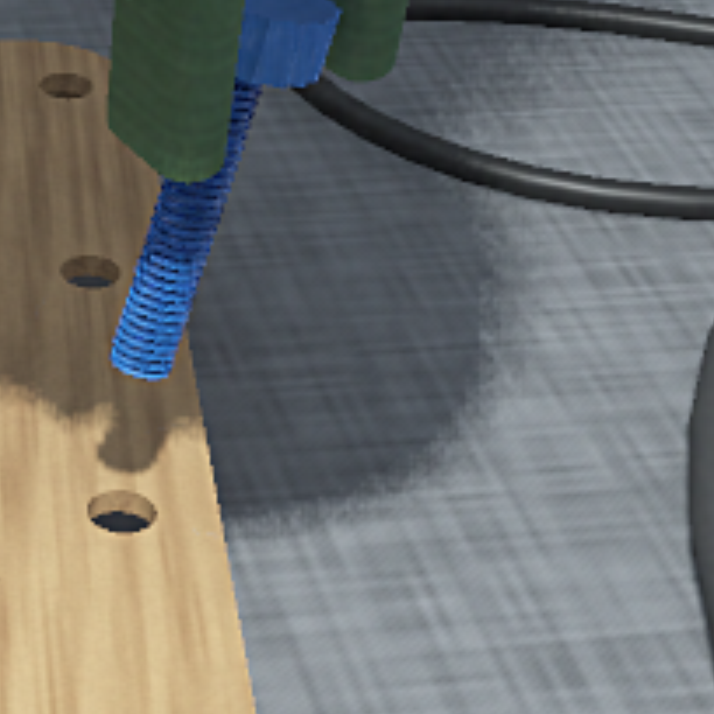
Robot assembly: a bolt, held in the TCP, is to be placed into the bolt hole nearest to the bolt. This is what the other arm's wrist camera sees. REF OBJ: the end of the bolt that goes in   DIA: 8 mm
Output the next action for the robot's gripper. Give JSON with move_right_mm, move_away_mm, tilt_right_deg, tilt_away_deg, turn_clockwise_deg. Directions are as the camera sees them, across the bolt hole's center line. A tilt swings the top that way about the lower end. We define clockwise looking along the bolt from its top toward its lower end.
{"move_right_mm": -0.6, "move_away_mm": 0.8, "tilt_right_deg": -11, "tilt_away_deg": -7, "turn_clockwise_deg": 0}
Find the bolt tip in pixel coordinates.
(139, 364)
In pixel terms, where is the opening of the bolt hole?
(121, 511)
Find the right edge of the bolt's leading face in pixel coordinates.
(169, 372)
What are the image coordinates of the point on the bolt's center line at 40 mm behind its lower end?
(235, 61)
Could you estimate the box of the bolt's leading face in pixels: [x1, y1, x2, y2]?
[109, 348, 169, 380]
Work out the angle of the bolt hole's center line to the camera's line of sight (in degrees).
52 deg
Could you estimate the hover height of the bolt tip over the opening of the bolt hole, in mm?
23.5 mm
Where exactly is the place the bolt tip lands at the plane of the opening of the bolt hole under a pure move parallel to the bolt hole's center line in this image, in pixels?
(126, 515)
